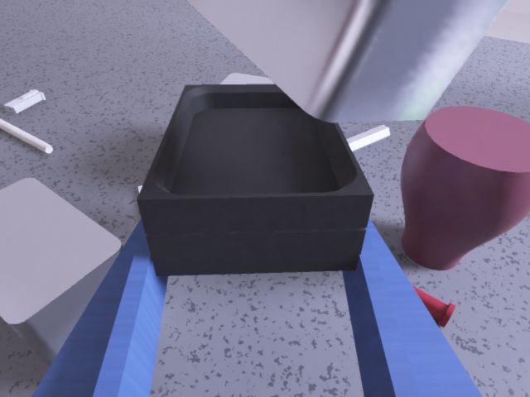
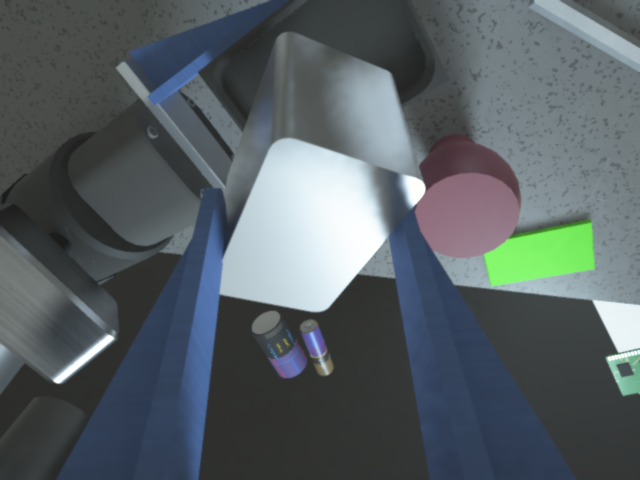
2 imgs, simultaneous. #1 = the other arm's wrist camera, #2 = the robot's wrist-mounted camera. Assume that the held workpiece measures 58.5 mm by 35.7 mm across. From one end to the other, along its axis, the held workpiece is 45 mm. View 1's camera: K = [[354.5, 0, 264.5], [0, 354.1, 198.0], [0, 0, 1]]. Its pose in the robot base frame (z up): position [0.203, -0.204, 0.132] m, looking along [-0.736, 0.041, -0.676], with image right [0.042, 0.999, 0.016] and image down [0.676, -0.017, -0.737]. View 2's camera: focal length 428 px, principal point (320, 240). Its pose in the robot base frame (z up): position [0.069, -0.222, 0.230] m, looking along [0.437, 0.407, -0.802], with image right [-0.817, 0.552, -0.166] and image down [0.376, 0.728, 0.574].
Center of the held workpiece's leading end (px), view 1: (293, 48)
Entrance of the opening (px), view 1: (253, 124)
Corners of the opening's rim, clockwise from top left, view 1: (192, 87), (310, 86), (355, 186), (155, 190)
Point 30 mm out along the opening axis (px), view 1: (252, 8)
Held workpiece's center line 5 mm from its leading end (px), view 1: (302, 26)
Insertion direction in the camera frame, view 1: [0.00, 0.81, 0.59]
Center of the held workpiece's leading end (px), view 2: (302, 135)
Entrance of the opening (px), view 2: (321, 75)
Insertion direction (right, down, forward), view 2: [0.07, -0.52, 0.85]
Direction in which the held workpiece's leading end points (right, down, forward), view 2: [-0.04, -0.77, 0.64]
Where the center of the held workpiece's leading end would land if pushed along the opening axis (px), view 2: (309, 115)
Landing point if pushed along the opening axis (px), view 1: (288, 141)

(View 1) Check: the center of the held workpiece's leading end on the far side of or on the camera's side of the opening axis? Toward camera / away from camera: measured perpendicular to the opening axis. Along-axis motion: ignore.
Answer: Camera's side

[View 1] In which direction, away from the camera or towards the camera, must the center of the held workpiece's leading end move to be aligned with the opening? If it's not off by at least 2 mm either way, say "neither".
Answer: Away

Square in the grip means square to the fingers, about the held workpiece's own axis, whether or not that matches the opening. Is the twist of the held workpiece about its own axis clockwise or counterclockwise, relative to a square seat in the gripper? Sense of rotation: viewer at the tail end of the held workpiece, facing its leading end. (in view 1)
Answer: Clockwise

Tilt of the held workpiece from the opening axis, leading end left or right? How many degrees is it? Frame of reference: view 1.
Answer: 19 deg left

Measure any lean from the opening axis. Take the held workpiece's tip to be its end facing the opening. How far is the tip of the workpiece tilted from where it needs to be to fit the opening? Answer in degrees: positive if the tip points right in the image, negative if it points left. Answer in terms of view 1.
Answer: -19°

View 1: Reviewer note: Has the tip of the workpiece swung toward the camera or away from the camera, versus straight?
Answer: The tip has swung 4° away from the camera.

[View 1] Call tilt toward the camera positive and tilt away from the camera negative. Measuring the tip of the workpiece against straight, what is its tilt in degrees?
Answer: -4°

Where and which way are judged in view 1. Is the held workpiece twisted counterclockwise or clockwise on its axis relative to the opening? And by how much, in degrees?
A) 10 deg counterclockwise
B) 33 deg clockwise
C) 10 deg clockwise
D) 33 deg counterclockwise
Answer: D

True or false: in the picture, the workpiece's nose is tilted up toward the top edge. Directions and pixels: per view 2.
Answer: True

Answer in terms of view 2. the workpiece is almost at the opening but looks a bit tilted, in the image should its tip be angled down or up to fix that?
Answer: its tip should be angled down.

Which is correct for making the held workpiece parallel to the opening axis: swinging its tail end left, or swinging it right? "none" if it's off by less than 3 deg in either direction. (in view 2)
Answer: Left

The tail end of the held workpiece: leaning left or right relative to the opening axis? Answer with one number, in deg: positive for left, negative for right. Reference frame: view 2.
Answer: -6
